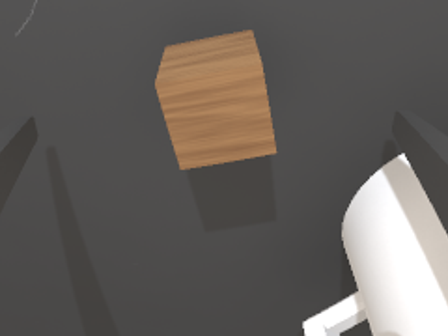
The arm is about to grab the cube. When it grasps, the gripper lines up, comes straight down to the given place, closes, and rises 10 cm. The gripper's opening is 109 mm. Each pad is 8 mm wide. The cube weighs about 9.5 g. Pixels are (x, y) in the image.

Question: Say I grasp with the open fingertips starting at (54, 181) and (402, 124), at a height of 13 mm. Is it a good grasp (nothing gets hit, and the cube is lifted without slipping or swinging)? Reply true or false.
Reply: false
